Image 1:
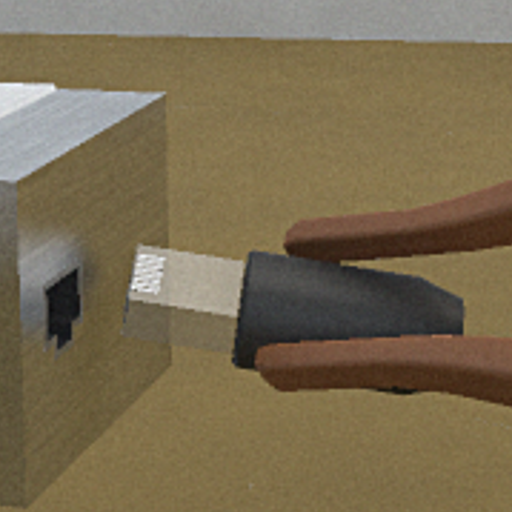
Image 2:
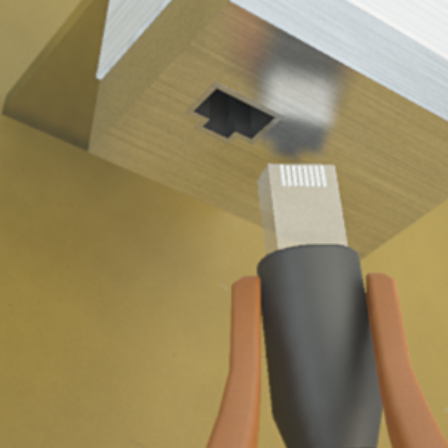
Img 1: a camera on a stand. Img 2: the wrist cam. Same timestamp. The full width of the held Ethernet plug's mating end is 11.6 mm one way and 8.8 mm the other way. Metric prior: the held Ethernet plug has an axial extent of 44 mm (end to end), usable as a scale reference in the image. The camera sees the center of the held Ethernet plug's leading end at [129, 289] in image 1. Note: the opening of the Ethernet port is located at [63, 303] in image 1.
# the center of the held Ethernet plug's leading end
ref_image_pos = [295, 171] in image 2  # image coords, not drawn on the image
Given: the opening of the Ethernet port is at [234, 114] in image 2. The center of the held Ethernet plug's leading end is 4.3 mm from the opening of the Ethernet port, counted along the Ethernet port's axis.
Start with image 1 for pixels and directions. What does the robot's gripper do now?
Tilt the held Ethernet plug's rear end 5° toward the top of the picture and 16° nearer to the camera, pivoting on its leading end. Turn it 22° clockwise, as seen from its rear end. Move the held Ethernet plug 2.5 mm toward the bottom of the picture and 13.7 mm nearer to the camera. Then slide it straight in.
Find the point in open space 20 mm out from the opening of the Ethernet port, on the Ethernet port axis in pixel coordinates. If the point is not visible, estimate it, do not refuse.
[211, 315]
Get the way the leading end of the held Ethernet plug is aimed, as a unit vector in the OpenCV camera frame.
[-0.98, -0.15, 0.12]
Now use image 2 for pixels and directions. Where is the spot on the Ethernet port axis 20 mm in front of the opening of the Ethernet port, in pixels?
[233, 214]
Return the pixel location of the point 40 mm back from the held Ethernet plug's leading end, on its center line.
[330, 425]
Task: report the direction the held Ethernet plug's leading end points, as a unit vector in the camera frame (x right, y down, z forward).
[-0.11, -0.85, 0.51]
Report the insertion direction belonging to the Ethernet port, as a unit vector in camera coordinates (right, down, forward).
[-0.01, -0.69, 0.73]
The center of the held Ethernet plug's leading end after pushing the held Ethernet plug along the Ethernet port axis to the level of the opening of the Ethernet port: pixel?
[294, 151]
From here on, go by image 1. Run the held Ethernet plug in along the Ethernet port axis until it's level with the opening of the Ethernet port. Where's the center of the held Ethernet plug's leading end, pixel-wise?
[99, 287]
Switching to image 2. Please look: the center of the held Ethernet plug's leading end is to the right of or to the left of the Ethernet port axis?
right
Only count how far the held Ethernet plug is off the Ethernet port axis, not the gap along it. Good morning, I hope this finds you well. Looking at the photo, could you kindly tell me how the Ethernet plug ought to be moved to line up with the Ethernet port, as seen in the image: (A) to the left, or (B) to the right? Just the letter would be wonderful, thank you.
A
